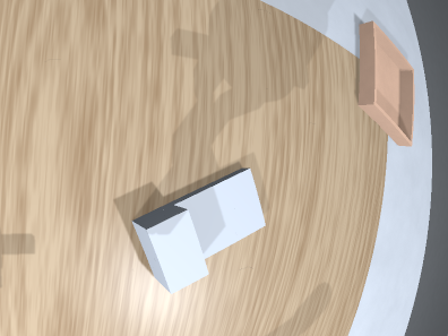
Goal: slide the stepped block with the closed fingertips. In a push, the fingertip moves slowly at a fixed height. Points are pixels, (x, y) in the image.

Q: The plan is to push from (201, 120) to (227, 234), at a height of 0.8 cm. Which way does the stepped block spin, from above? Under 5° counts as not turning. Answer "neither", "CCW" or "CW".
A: CW
